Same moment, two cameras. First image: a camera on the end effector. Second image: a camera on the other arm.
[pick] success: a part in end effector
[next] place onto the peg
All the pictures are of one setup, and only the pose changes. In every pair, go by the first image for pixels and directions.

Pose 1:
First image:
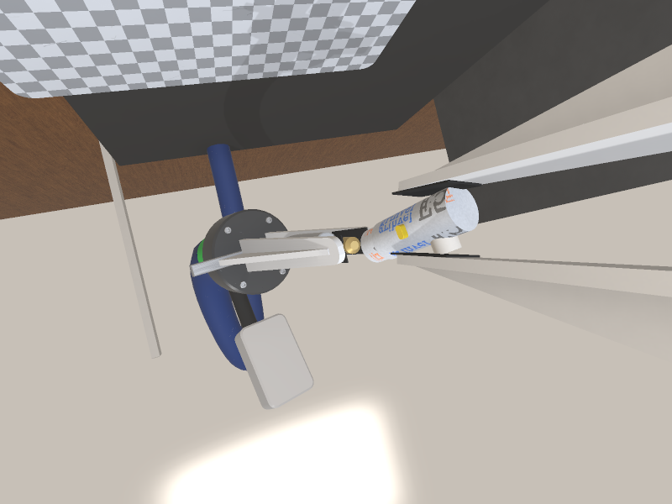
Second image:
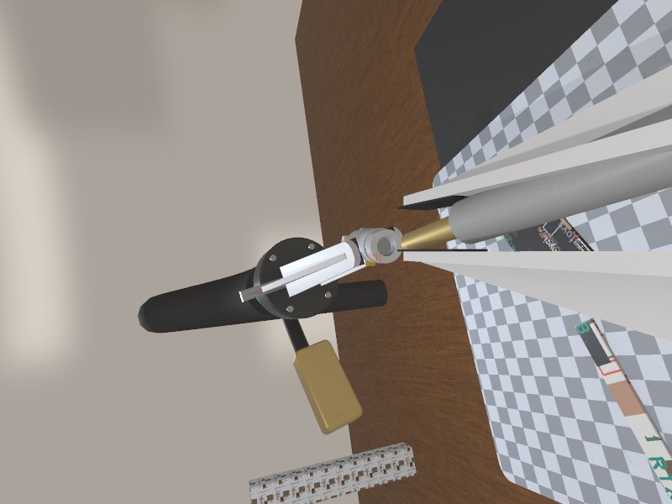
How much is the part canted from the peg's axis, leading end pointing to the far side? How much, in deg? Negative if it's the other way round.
-9
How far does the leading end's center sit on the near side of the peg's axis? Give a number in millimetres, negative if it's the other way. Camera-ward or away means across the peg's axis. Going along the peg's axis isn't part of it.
-2.2
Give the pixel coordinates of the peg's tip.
(354, 245)
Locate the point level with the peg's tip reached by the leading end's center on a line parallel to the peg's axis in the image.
(358, 245)

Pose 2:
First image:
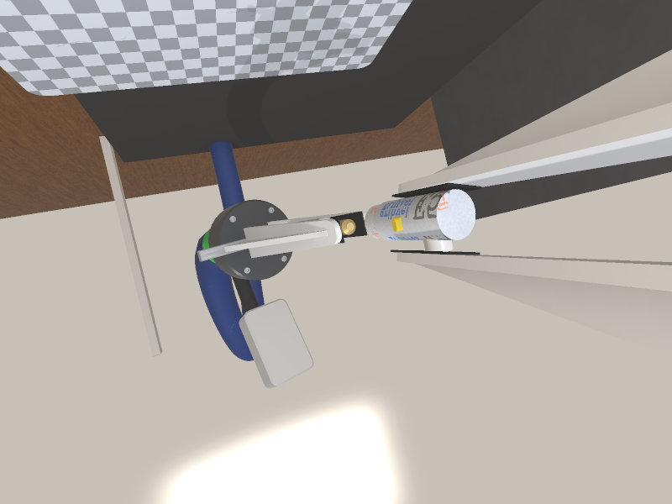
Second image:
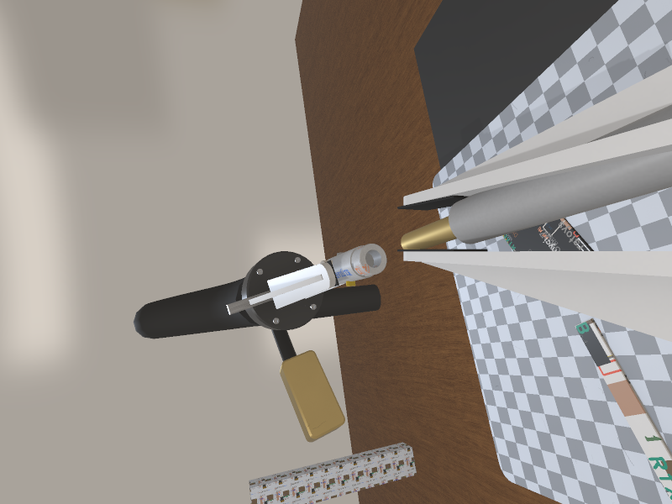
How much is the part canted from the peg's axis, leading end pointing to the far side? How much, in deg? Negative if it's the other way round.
-1
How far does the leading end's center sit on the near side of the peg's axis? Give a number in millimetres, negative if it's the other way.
0.8
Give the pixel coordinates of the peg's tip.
(350, 226)
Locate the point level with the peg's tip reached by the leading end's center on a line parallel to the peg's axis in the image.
(348, 224)

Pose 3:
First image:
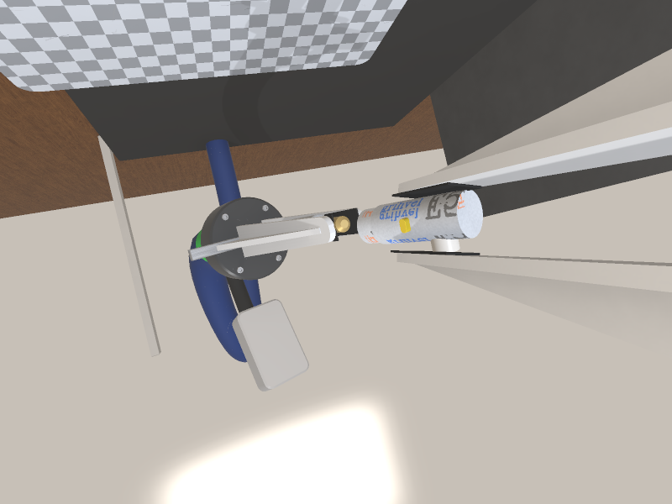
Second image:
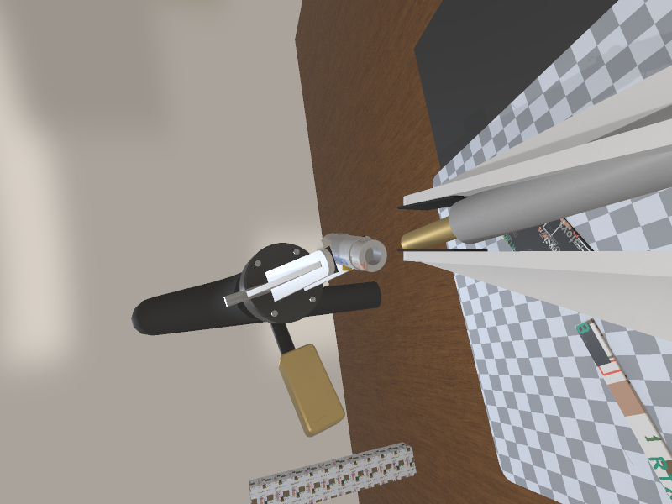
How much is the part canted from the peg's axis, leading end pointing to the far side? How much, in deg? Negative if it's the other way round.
-16
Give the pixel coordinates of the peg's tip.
(344, 223)
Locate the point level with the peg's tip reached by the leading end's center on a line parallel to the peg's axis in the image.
(344, 228)
